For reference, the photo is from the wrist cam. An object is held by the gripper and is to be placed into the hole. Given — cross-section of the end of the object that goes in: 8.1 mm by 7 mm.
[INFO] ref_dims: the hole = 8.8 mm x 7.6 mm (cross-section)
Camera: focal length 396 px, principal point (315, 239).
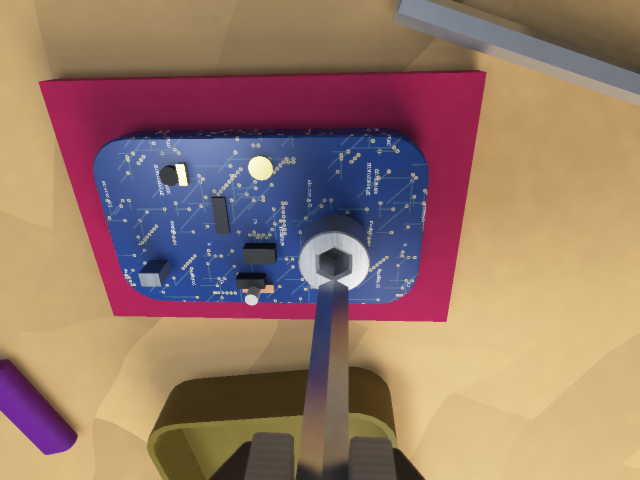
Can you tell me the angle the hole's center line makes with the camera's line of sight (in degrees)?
31.0°
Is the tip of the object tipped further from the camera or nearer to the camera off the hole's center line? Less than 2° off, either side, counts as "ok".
ok
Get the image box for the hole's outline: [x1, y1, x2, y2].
[318, 249, 348, 277]
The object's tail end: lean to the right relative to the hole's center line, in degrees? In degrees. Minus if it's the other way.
-1.0
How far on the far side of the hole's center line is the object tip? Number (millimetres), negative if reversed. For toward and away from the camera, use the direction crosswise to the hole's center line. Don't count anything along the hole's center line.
+2.4
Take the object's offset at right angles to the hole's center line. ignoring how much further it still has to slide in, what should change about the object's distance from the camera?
make it closer
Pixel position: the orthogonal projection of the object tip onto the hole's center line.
(333, 283)
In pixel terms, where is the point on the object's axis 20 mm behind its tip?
(329, 352)
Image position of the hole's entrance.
(333, 264)
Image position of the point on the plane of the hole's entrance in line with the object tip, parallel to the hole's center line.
(334, 272)
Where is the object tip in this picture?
(333, 292)
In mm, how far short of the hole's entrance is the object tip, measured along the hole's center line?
9.0 mm
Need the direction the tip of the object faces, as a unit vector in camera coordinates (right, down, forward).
[0.07, -0.46, 0.89]
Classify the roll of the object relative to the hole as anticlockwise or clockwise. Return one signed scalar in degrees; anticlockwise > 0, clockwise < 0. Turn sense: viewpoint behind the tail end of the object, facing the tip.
-2.1
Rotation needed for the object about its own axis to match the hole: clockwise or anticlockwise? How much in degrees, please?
Anticlockwise, 2.1°
